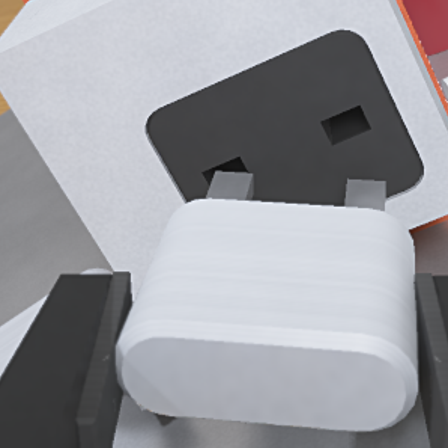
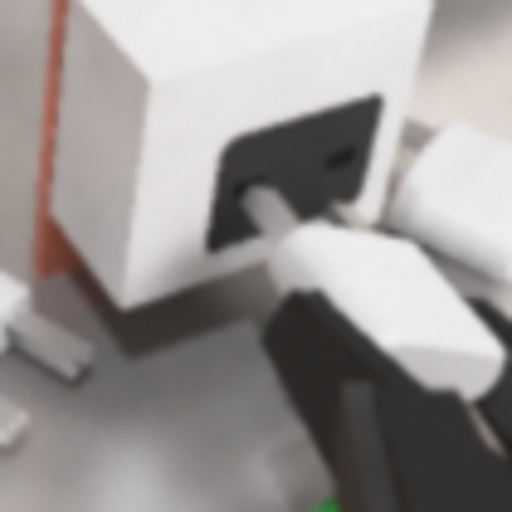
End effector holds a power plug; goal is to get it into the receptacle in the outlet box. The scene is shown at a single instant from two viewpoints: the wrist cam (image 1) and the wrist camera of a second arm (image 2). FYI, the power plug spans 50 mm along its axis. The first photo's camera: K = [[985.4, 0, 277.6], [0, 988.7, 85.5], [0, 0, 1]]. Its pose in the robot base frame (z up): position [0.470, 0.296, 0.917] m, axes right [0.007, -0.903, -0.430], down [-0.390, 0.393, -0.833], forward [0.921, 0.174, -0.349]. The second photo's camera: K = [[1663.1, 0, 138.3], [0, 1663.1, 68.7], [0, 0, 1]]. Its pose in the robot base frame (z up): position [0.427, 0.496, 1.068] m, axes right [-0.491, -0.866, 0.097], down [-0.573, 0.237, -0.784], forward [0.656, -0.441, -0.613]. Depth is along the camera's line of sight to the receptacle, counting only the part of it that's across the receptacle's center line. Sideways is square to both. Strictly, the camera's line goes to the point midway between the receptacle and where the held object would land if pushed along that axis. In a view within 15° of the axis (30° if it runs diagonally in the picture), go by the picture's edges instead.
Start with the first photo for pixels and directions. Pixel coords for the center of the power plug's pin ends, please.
(300,185)
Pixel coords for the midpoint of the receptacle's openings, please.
(285,151)
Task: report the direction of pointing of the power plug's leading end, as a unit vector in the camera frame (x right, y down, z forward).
[0.11, -0.38, 0.92]
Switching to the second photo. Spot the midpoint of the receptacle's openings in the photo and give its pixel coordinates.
(294,174)
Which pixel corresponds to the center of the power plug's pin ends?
(297,202)
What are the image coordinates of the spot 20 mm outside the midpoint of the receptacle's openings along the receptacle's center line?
(352,237)
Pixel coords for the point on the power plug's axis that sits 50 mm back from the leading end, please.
(431,372)
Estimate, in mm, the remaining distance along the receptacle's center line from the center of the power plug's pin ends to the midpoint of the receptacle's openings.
2.6 mm
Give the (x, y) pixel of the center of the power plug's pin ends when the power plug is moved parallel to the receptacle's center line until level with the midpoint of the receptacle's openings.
(290,194)
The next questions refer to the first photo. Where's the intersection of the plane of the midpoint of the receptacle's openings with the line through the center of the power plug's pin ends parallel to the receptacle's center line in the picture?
(299,178)
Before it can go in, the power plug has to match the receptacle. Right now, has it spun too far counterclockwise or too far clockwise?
clockwise
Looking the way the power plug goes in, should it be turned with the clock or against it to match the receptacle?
Against it
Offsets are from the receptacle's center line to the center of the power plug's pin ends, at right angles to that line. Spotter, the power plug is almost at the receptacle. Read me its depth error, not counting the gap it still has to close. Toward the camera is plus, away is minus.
-5.1 mm
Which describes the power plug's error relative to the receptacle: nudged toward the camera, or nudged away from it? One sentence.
It's nudged away from the camera.
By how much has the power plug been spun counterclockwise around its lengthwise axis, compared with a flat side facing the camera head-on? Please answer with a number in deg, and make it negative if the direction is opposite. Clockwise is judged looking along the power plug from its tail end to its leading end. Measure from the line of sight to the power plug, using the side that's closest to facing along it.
9
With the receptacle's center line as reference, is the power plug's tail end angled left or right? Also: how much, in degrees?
Left, 6°
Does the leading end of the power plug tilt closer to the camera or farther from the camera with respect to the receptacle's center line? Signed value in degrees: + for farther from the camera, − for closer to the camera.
0
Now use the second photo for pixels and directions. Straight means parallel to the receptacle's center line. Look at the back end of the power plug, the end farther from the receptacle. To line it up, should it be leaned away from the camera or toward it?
Away
